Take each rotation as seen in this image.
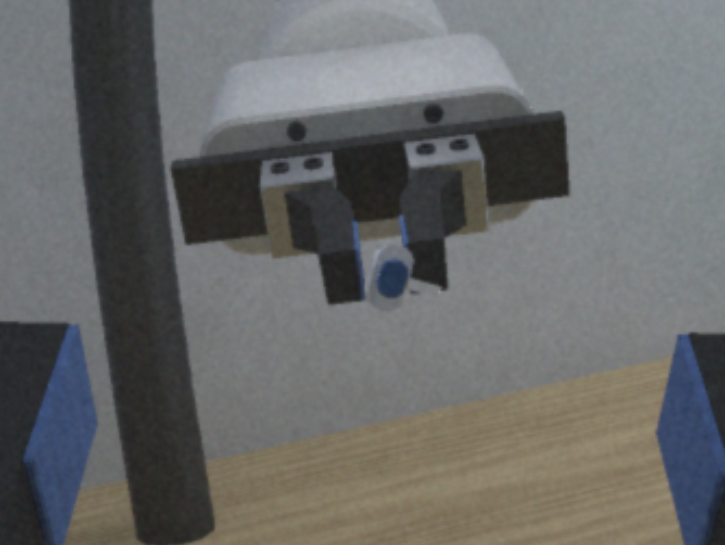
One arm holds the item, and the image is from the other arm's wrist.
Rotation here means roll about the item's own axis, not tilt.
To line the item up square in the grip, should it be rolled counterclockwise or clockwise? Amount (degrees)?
23.0° counterclockwise
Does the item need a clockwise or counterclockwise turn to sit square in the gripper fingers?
counterclockwise
